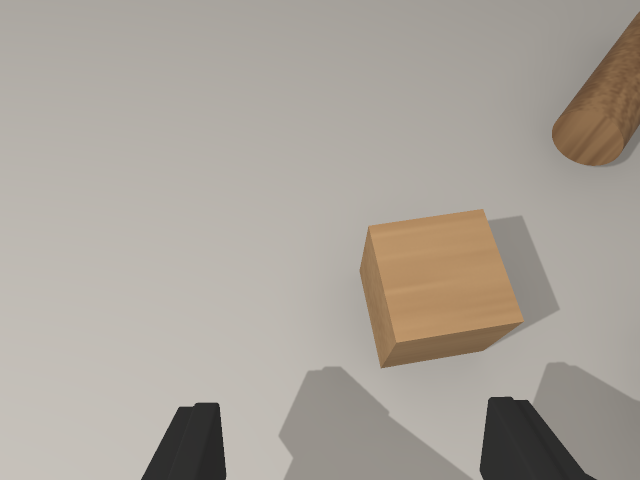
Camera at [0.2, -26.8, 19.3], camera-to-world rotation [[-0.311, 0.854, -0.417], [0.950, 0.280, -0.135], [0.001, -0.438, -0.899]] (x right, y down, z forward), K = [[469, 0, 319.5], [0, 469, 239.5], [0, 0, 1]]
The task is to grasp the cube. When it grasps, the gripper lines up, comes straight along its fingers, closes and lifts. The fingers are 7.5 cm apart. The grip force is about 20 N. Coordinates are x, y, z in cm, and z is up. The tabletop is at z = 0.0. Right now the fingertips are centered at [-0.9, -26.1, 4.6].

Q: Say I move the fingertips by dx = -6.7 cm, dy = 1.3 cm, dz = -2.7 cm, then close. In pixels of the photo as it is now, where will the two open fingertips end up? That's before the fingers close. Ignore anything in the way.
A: [332, 280] and [521, 277]

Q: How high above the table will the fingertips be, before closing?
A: 1.9 cm

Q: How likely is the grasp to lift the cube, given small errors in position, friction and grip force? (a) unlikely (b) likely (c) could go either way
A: b
